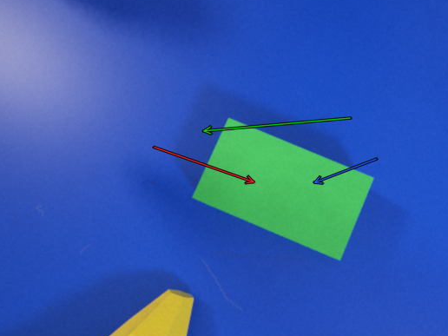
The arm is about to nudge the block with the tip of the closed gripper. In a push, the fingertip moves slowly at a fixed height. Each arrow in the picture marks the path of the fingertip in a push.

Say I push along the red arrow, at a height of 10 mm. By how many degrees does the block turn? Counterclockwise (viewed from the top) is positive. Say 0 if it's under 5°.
0
